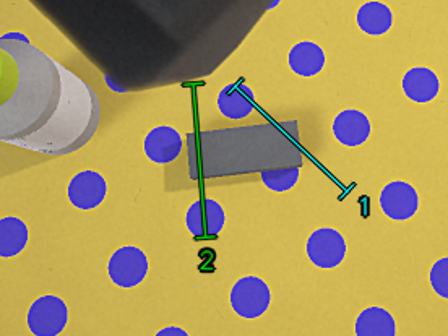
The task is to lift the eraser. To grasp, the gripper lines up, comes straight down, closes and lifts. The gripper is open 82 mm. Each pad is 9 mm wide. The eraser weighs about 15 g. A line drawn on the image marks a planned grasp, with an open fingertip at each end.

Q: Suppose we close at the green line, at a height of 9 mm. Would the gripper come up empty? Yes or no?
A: No
